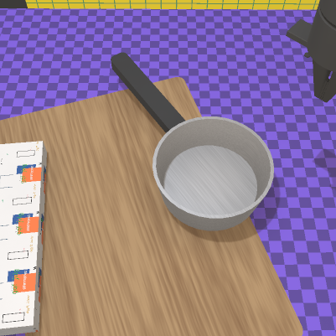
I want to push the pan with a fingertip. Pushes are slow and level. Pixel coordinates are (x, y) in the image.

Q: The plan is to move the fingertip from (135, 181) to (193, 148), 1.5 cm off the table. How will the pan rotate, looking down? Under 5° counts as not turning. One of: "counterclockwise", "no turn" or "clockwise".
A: clockwise

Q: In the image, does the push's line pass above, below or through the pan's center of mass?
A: Above it
